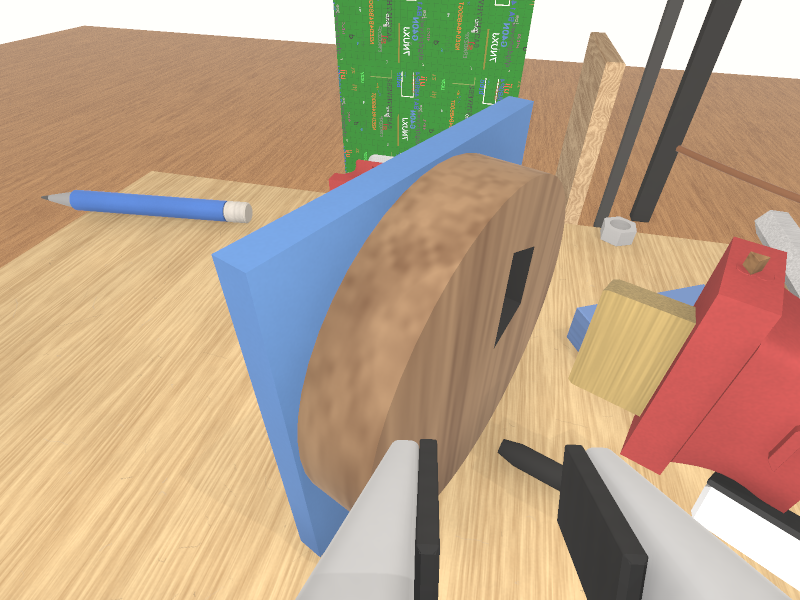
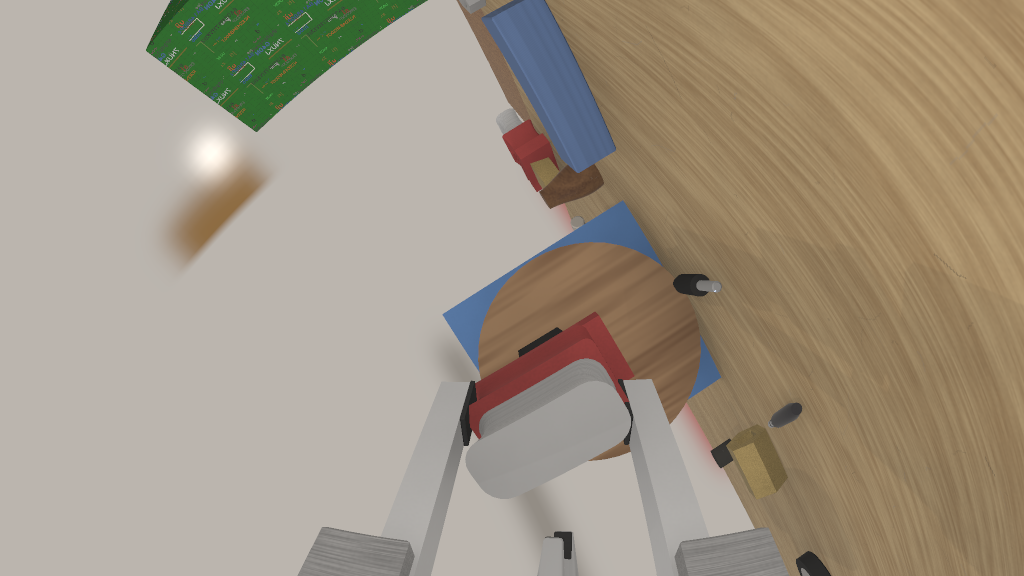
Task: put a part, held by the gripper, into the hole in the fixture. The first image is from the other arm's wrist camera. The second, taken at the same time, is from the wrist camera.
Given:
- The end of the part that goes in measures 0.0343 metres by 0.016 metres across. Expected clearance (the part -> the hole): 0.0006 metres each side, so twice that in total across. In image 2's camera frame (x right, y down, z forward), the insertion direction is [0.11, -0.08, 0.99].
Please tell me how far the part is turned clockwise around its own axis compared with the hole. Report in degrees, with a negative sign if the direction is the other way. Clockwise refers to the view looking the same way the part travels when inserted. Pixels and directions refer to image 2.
0
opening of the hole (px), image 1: [515, 290]
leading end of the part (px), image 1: [593, 322]
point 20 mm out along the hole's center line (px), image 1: [582, 317]
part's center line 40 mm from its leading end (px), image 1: [761, 392]
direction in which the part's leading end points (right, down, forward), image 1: [-0.82, -0.39, 0.43]
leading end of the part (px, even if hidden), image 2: [546, 366]
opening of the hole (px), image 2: [546, 353]
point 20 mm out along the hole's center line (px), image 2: [546, 364]
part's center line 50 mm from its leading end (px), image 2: [546, 407]
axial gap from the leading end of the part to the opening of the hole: 23.1 mm
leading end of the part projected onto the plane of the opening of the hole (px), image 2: [546, 353]
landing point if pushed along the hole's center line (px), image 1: [515, 290]
